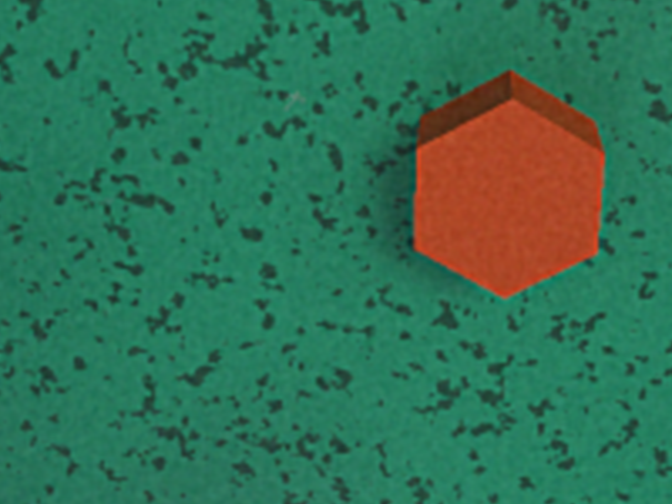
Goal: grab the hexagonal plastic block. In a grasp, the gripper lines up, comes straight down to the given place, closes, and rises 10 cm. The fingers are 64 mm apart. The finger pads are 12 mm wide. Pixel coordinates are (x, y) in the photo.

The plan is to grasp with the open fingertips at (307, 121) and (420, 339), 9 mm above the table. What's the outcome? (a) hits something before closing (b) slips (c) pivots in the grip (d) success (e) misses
e
